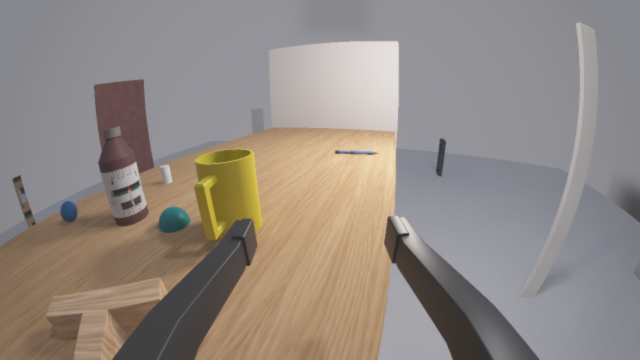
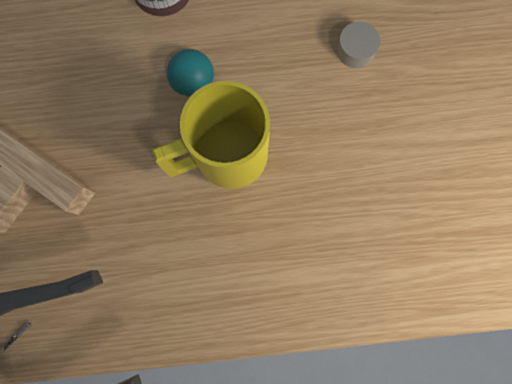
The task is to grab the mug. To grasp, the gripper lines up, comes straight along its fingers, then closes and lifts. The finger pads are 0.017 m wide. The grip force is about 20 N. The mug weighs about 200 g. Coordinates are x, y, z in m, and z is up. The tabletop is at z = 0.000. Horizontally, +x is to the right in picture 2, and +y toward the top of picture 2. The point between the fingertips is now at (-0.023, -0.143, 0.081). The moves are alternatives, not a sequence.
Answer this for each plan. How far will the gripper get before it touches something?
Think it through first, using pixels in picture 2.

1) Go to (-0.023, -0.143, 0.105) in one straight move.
Path of the gripper's tip: (116, 329) to (106, 333)
Height above the table: 0.081 m to 0.105 m
Nothing is in the way.
Answer: All the way

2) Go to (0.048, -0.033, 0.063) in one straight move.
Path of the gripper's tip: (116, 329) to (214, 191)
Height above the table: 0.081 m to 0.063 m
After 0.111 m, a finger hits the mug at (161, 168).
Answer: About 0.111 m
